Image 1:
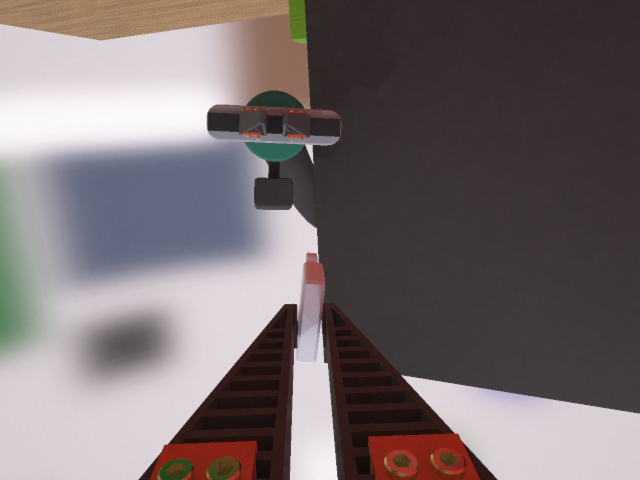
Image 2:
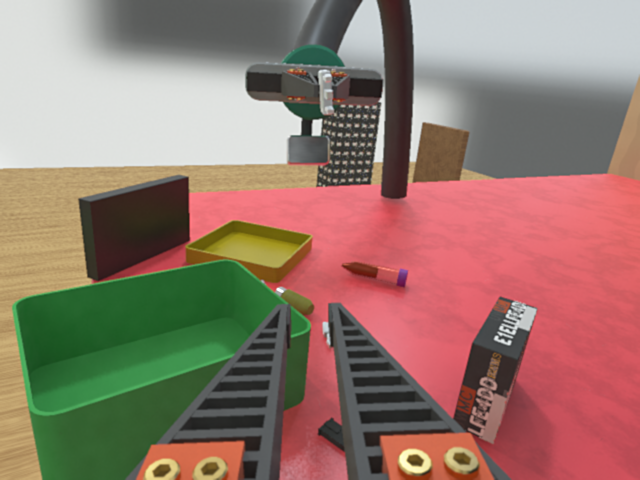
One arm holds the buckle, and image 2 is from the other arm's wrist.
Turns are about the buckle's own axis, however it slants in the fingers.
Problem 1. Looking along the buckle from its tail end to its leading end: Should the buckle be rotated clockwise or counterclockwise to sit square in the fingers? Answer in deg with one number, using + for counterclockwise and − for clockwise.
7.0
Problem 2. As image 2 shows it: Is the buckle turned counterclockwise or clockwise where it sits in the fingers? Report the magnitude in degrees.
7.0° counterclockwise
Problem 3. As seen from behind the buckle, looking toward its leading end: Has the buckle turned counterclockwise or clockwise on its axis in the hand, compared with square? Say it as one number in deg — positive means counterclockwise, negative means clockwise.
-7.0
